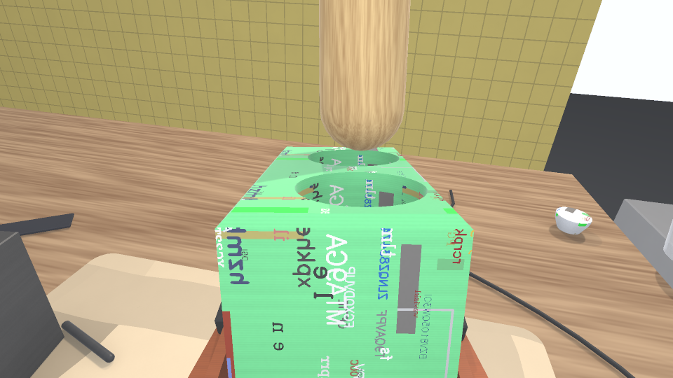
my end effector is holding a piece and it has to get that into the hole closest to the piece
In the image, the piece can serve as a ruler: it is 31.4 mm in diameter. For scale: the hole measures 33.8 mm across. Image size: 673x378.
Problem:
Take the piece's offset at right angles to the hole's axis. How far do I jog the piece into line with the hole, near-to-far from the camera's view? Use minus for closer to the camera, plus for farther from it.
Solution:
-5.7 mm

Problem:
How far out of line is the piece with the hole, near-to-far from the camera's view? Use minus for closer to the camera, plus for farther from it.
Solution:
+5.7 mm

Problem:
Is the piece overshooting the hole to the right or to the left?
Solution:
right
